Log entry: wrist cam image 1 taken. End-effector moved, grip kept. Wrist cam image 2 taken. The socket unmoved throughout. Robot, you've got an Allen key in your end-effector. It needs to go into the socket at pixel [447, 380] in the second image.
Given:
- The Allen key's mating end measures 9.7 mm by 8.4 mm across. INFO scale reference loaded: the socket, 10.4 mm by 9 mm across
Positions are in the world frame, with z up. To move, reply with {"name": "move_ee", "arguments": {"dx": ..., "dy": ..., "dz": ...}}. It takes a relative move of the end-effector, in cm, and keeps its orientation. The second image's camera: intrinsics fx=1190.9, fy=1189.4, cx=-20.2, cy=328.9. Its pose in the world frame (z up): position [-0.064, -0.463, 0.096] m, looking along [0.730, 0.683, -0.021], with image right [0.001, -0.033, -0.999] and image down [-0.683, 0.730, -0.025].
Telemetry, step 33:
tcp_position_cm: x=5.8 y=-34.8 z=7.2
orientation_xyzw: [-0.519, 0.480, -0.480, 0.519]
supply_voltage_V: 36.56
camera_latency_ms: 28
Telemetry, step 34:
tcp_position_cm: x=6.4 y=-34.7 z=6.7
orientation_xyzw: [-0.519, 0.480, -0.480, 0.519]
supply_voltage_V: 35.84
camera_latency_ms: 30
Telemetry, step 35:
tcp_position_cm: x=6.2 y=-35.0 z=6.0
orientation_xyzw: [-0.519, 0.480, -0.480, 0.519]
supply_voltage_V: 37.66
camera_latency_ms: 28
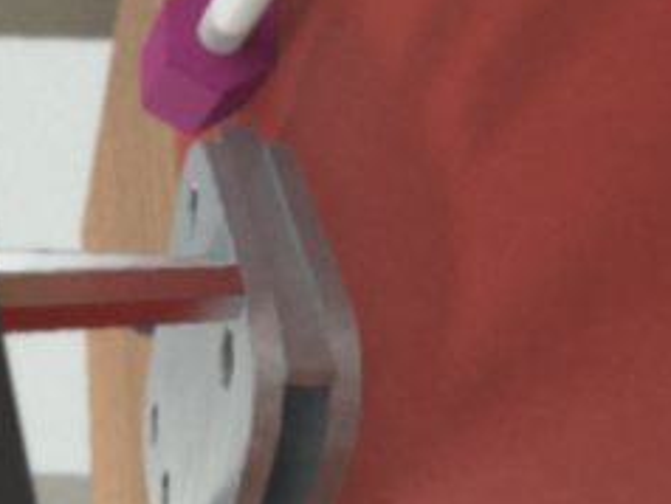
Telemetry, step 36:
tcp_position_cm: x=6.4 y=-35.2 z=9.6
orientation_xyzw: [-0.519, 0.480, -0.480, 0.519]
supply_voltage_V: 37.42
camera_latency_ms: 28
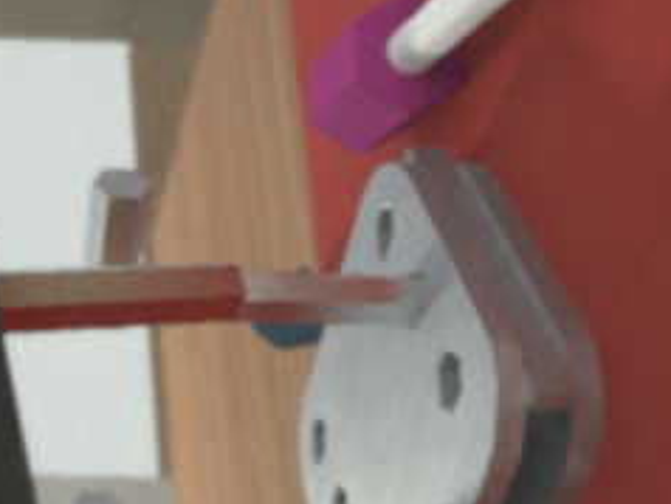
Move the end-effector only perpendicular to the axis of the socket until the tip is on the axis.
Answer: {"name": "move_ee", "arguments": {"dx": 0.1, "dy": 1.9, "dz": 0.0}}
